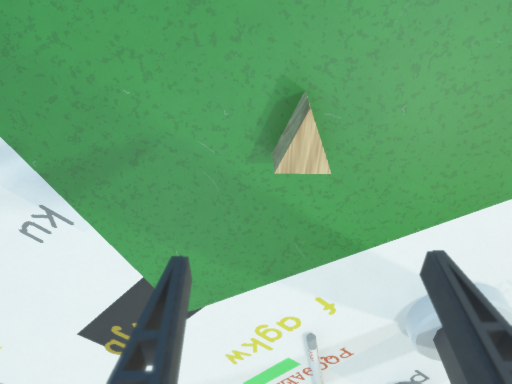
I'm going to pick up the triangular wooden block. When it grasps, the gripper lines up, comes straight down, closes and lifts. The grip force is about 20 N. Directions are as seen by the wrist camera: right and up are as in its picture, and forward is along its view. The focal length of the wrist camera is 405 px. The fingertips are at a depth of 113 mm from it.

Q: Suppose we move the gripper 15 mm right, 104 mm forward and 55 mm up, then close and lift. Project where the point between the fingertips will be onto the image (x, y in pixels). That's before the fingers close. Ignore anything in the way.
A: (310, 127)

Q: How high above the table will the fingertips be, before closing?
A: 31 mm

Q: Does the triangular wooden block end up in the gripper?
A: No.

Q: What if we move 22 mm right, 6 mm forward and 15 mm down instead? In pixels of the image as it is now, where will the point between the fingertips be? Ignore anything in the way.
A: (380, 310)

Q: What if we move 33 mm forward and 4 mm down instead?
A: (295, 260)
